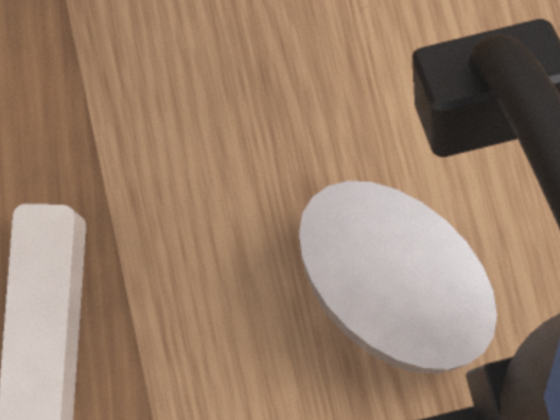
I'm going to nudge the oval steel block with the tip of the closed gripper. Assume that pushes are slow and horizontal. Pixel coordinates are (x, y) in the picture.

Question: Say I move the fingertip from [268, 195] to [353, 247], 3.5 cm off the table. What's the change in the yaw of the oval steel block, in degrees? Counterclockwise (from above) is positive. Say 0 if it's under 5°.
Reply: 0
